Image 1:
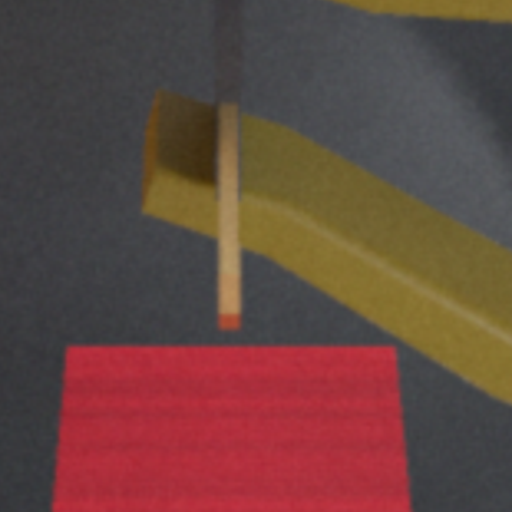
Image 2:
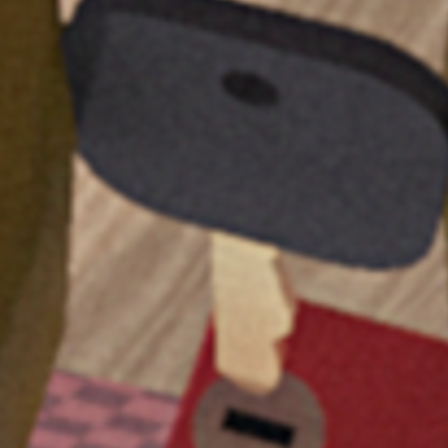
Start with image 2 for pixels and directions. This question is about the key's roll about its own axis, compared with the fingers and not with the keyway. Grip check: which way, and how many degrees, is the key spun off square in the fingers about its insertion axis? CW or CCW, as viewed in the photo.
CW 18°
